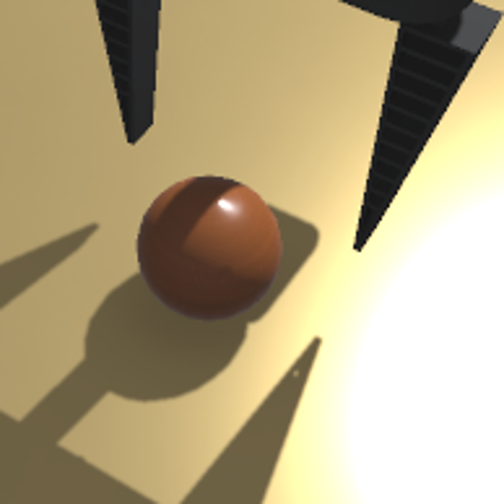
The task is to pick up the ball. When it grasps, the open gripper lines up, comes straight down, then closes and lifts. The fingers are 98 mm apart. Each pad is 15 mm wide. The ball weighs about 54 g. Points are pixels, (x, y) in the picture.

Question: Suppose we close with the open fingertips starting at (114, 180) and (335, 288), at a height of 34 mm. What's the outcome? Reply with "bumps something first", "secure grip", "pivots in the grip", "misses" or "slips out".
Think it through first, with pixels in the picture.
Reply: Way in: clear.
The fingers overlap it by 22 mm from their tips.
Width at the pads: 53 mm
Once gripped, the pads press on it about 10° from head-on.
Weight: about 54 g
Center of mass: (208, 247), 5 mm horizontally from the middle of where it's gripped
The pads can hold that.
Answer: secure grip
